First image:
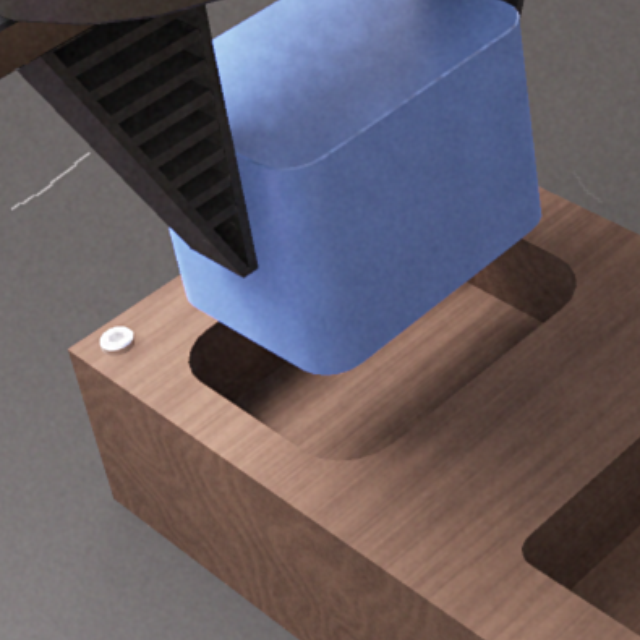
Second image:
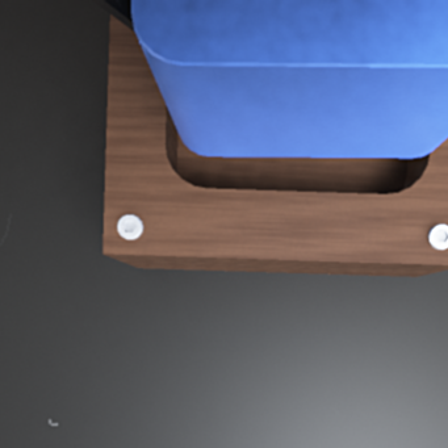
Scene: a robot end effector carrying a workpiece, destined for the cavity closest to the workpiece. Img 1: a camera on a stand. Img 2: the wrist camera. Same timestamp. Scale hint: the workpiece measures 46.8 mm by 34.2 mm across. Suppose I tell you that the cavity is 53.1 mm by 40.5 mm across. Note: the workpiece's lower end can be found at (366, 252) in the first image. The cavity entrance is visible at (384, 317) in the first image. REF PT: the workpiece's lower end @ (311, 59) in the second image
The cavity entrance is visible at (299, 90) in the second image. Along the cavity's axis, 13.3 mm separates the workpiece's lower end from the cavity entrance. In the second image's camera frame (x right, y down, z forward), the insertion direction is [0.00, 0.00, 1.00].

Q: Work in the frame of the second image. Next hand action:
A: It's lined up and straight, so push it straight in.
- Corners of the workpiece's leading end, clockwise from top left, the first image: (170, 294), (395, 138), (557, 211), (332, 388)
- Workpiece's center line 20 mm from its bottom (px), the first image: (346, 141)
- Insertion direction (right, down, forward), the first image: [0.09, 0.82, 0.56]
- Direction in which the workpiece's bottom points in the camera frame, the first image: [0.10, 0.82, 0.56]
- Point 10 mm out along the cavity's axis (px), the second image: (304, 66)
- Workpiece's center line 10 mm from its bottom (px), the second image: (318, 29)
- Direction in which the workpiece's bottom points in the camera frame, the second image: [0.00, -0.01, 1.00]
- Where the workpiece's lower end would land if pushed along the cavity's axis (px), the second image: (304, 91)
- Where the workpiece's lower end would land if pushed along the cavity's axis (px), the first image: (378, 320)
